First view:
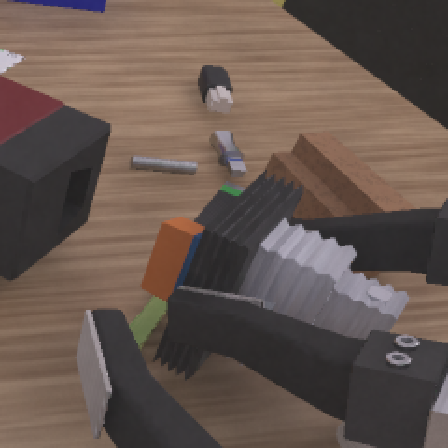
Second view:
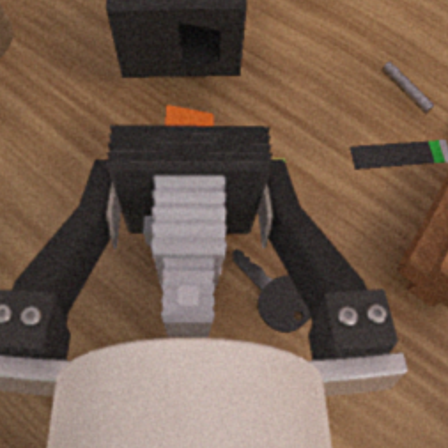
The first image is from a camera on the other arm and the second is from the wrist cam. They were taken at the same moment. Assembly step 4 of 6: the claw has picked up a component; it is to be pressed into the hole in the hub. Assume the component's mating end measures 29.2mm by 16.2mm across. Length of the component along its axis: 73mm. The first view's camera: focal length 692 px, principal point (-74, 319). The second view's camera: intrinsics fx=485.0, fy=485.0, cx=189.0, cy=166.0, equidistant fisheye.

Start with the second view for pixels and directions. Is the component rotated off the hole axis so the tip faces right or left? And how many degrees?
0°

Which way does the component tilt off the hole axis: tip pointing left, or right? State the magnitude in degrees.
0°

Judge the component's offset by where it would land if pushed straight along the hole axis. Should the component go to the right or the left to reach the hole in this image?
The right

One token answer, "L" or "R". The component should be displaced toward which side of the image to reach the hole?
R

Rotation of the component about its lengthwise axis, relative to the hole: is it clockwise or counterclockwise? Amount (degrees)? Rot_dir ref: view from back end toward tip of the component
2° clockwise

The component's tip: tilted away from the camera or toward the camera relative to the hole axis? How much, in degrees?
1° away
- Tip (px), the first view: (161, 246)
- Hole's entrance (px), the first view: (75, 197)
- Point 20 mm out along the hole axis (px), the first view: (121, 219)
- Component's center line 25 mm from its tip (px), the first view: (227, 277)
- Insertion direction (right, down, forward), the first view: [-0.75, -0.49, 0.44]
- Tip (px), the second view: (190, 127)
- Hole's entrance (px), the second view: (199, 46)
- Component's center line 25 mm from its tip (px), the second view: (189, 188)
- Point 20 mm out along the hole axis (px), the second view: (200, 85)
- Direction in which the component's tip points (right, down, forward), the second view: [0.01, -0.88, 0.47]
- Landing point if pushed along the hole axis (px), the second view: (190, 46)
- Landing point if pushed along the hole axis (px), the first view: (70, 201)

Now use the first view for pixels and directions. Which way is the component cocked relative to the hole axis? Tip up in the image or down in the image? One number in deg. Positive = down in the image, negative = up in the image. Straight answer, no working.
1

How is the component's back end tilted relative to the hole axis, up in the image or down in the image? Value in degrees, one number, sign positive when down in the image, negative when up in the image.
-1

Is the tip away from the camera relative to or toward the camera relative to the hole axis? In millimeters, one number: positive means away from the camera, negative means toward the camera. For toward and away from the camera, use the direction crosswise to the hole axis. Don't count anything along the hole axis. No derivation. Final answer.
-3.0

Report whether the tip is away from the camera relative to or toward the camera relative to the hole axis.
Toward
